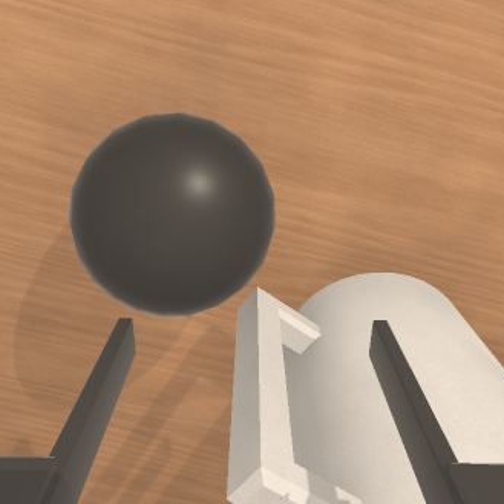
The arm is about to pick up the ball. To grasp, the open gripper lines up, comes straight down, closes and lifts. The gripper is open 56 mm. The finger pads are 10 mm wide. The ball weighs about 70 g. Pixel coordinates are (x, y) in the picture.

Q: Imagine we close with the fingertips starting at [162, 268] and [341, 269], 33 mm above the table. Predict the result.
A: A finger hits the ball on the way in.
